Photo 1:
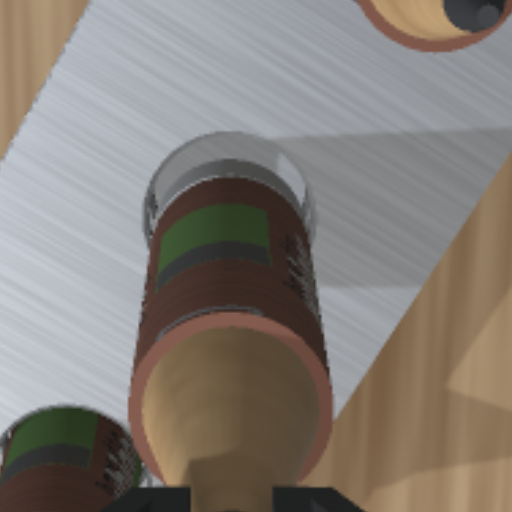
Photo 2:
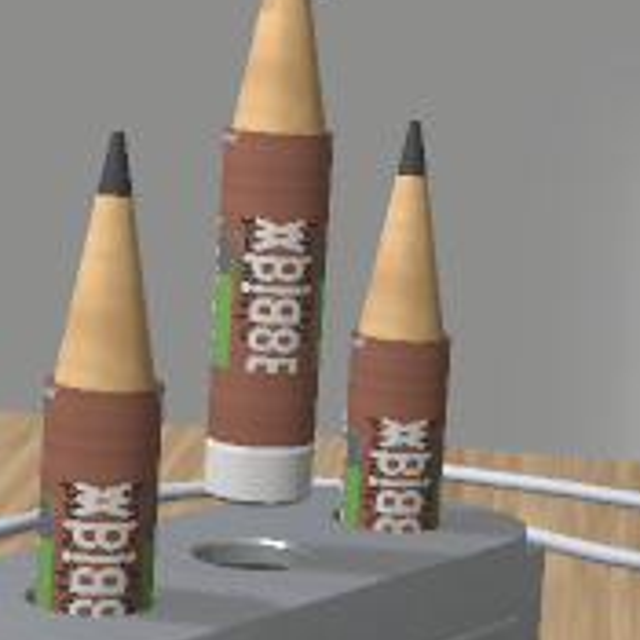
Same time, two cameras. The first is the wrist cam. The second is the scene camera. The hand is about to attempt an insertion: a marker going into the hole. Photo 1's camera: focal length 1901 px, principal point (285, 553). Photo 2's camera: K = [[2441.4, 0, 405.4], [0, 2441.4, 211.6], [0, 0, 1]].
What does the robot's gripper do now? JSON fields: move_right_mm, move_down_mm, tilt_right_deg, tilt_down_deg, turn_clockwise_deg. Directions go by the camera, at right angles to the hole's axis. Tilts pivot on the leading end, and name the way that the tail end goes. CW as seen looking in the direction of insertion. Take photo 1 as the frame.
{"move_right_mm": 0.0, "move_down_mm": 0.6, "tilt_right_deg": 0, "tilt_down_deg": 0, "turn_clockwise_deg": 0}
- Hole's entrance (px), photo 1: (229, 219)
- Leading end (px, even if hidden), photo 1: (230, 234)
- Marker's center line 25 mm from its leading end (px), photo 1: (230, 297)
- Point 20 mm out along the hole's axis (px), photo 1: (230, 265)
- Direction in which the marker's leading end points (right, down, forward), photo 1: [-0.03, -0.40, 0.91]
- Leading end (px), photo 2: (257, 495)
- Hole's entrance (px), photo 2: (253, 554)
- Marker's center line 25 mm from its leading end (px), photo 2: (266, 341)
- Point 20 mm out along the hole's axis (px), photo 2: (260, 431)
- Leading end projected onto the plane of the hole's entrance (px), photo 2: (253, 553)
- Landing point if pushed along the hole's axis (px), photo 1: (230, 213)
